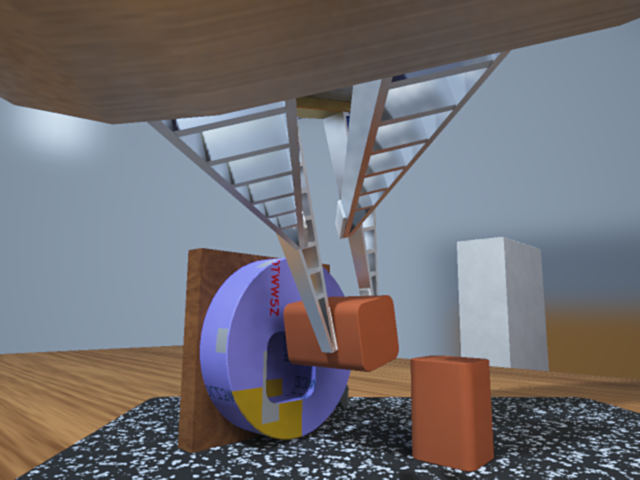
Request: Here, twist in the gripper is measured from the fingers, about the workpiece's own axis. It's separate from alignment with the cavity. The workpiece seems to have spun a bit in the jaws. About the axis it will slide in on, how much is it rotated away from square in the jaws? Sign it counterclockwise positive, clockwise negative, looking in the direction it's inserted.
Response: -6.3°
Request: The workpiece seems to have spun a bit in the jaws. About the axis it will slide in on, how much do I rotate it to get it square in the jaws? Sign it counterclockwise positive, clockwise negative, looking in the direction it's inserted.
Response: 6.3°
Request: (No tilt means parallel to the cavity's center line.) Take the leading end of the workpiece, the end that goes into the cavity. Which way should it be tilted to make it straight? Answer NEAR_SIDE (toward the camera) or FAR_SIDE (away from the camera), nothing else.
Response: FAR_SIDE
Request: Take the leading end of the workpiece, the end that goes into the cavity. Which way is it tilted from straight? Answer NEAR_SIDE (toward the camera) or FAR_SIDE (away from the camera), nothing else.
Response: NEAR_SIDE
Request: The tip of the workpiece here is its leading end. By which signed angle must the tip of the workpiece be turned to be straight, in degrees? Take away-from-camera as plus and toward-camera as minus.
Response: +1.8°
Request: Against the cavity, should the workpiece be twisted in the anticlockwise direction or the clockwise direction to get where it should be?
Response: clockwise
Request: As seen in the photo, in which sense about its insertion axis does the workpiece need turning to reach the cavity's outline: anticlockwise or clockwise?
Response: clockwise
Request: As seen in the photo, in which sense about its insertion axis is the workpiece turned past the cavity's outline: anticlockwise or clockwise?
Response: anticlockwise
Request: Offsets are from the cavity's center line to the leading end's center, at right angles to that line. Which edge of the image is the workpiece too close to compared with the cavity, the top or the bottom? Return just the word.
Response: top
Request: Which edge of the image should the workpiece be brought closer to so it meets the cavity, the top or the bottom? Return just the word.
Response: bottom
